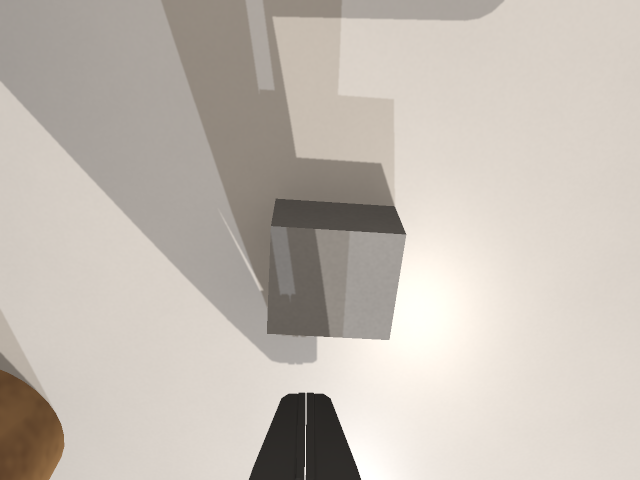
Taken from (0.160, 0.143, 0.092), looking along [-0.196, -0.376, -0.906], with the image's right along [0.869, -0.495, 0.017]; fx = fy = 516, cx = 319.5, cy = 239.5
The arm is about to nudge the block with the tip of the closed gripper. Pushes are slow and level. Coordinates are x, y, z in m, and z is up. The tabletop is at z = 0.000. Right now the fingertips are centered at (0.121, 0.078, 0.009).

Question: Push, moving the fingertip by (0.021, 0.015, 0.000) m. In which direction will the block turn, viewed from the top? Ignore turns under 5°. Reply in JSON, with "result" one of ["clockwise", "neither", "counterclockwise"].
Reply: {"result": "counterclockwise"}

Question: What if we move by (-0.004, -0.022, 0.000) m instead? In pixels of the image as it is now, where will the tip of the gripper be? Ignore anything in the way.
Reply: (339, 475)

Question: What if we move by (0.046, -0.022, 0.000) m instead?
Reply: (552, 385)

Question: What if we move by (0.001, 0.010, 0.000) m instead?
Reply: (285, 365)
